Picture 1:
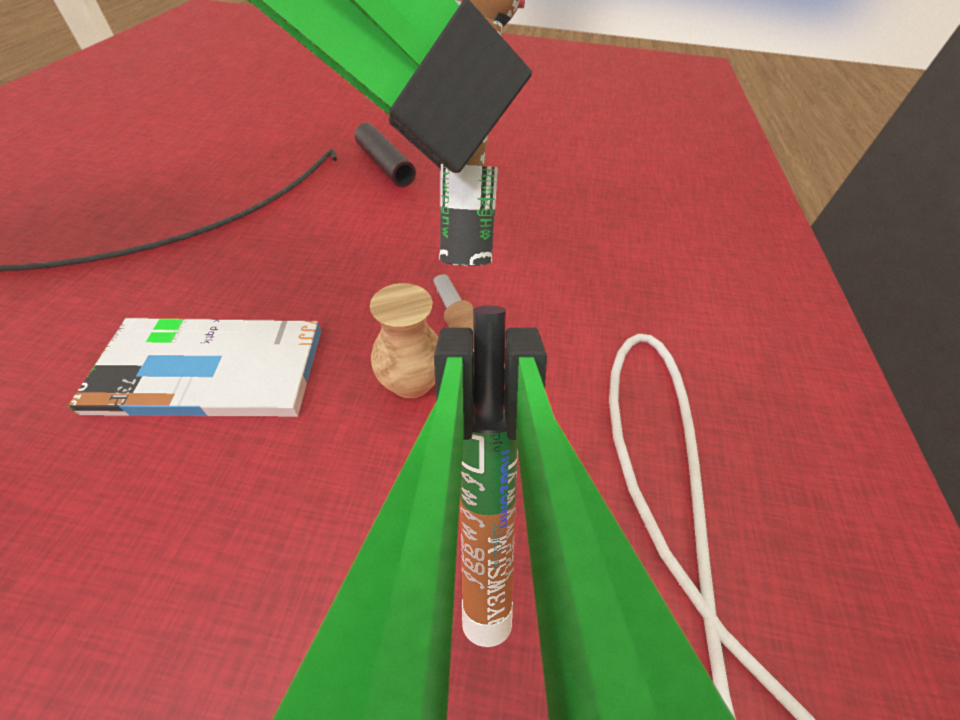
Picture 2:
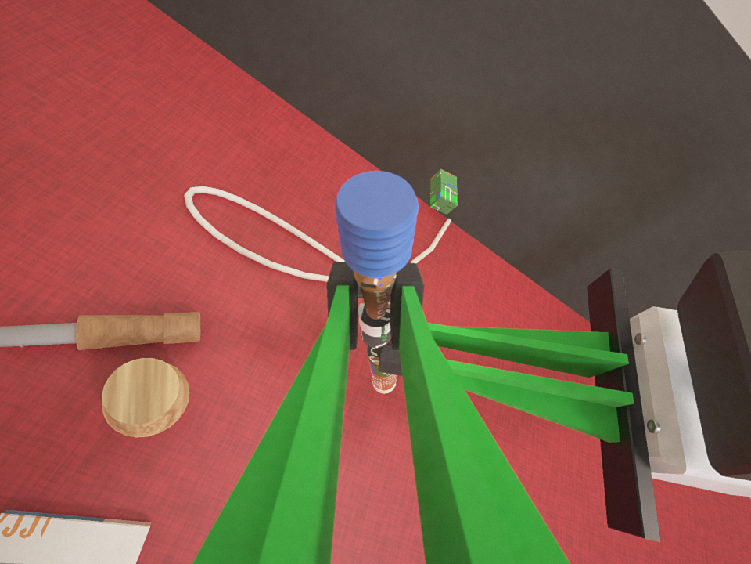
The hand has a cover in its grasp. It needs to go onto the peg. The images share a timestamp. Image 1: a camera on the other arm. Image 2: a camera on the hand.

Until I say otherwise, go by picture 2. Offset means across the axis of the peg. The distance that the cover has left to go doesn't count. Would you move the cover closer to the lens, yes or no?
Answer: No
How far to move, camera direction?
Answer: 5.0 mm away from the camera.
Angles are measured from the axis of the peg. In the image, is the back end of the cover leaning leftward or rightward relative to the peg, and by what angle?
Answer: Rightward, 2°
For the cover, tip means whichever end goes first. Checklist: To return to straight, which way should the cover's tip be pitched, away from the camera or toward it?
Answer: The tip should be pitched 3° away from the camera.
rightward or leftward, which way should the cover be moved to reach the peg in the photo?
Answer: rightward
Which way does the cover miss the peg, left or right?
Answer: left
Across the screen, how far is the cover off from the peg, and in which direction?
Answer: 2.5 mm to the left
